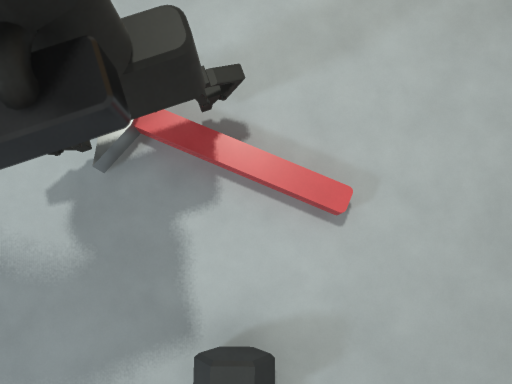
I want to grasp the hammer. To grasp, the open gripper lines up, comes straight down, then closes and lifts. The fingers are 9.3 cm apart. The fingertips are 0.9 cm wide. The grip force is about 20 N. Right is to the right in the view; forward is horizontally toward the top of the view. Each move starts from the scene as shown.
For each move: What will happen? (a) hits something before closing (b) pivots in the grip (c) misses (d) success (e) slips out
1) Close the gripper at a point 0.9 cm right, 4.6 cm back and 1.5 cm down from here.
a
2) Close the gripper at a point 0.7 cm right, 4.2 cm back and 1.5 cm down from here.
a
